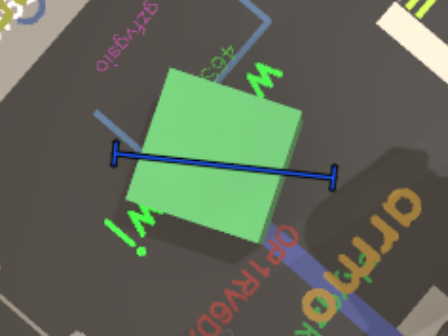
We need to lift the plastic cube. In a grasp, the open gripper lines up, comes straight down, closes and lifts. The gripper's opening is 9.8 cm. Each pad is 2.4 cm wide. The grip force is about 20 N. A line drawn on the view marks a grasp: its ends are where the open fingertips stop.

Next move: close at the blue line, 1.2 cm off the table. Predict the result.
It's held firmly, and lifts cleanly.
